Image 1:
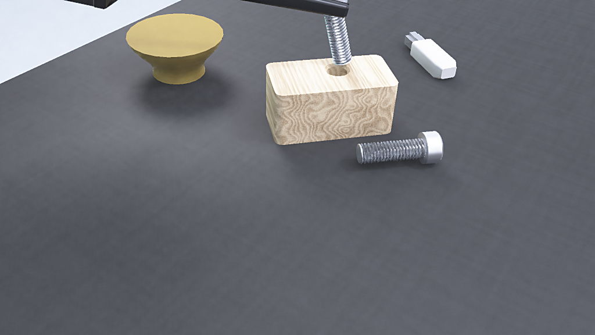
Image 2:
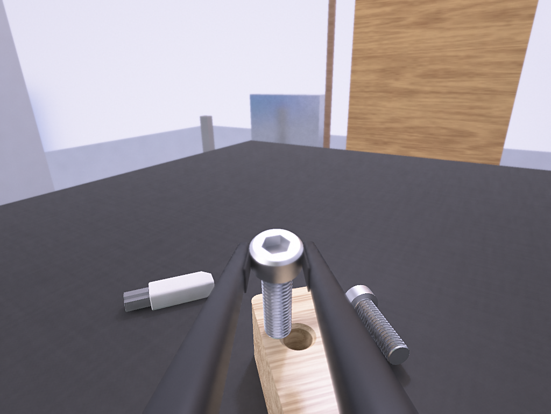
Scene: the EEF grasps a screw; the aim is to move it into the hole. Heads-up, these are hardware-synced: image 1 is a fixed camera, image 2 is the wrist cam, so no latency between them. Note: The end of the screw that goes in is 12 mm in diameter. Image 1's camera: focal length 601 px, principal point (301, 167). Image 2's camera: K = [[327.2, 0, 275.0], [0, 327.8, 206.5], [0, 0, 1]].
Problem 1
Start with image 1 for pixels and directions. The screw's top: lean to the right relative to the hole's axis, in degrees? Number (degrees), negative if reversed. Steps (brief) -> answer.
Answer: Lower end at (342, 61)
20 mm back along its center line: (337, 31)
If it were straight, that would be at (345, 31)
The difference has a component of 8.1 px to the left
At about 1.67 px/mm, that's 8.1 / 1.67 = 4.9 mm
Its top leans asin(4.9 / 20) = 14° that way, so its lower end points to the right
=> -14
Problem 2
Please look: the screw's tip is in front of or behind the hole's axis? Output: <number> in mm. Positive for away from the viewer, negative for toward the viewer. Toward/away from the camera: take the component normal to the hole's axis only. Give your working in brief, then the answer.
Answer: Image 1: lower end at (342, 61), hole at (337, 69)
Image 2: lower end at (277, 327), hole at (297, 336)
Let g be the gap along the axis, d the offset away from image 1's camera, and s the offset to the right in image 1
s ≈ 3.0 mm
In image 1 it looks 5.4 mm out along the axis: 0.87 g + 0.49 d = 5.4
In image 2 it looks -8.5 mm across the axis (right is positive): -1.0 d = -8.5
Solving: g = 1.4 mm, d = 8.5 mm
=> 8.5
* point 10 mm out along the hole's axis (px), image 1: (338, 54)
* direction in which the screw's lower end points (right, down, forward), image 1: [0.21, 0.77, 0.61]
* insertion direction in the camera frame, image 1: [-0.03, 0.78, 0.62]
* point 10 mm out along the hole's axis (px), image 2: (297, 316)
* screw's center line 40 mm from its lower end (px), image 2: (276, 260)
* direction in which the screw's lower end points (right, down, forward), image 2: [0.02, 0.81, 0.58]
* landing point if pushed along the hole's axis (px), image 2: (277, 330)
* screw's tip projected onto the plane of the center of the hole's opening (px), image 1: (342, 63)
